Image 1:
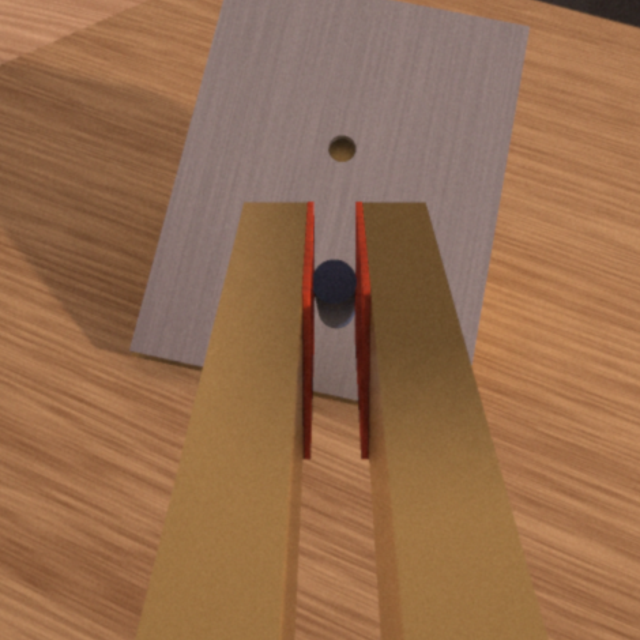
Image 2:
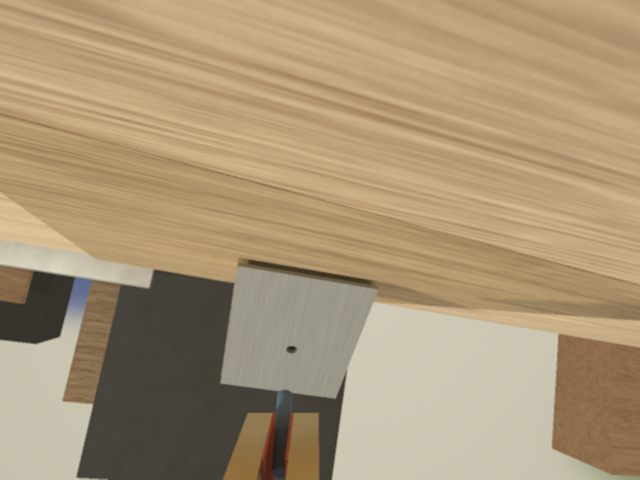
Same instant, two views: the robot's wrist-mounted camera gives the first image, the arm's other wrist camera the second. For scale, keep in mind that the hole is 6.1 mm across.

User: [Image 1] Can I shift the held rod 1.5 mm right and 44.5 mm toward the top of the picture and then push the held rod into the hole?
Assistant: Not yet. Swing the held rod's rear end 2.2 degrees toward the top of the picture, pivoting on its leading end. Then make that move, and guide it straight in.
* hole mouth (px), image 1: (342, 148)
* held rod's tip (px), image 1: (336, 310)
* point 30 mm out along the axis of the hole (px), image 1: (343, 100)
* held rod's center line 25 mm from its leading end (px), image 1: (334, 286)
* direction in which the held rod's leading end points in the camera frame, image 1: [0.02, 0.26, 0.96]
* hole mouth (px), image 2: (291, 349)
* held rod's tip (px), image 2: (284, 394)
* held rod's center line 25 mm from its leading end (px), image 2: (281, 459)
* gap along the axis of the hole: 60.3 mm
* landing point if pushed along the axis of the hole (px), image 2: (292, 287)
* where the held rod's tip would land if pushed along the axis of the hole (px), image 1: (335, 357)
